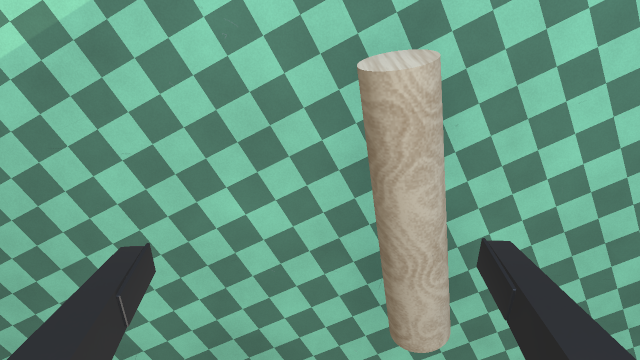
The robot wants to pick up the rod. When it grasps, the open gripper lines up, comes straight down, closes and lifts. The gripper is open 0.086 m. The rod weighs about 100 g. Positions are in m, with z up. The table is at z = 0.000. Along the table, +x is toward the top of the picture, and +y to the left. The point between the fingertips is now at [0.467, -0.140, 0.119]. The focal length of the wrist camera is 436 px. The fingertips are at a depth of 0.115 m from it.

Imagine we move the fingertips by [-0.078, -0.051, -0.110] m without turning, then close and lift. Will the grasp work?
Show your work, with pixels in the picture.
Open fingertips: [328, 250] and [479, 248]
Their height above the table: 0.010 m
Way in: clear.
The fingers overlap it by 0.027 m from their tips.
Width at the pads: 0.037 m
Once gripped, the pads press on it about 5° from head-on.
Weight: about 100 g
Center of mass: [410, 215], 0.028 m horizontally from the middle of where it's gripped
The pads can hold that.
Answer: Yes.
